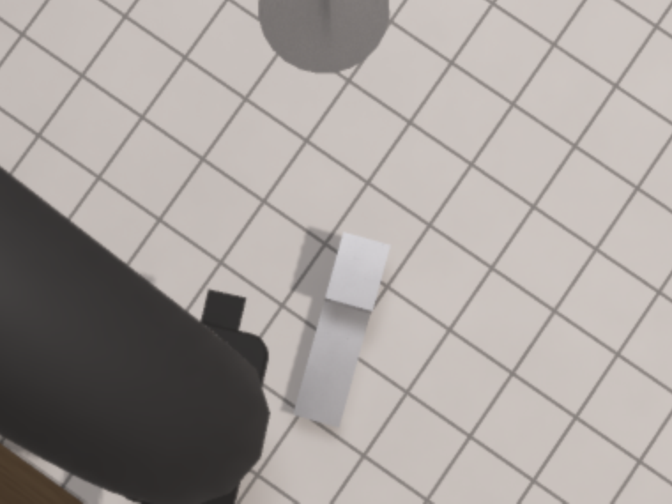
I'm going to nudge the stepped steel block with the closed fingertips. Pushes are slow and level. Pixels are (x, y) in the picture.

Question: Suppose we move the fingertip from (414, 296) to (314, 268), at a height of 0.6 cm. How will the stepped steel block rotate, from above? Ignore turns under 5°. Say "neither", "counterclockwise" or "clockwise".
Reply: counterclockwise
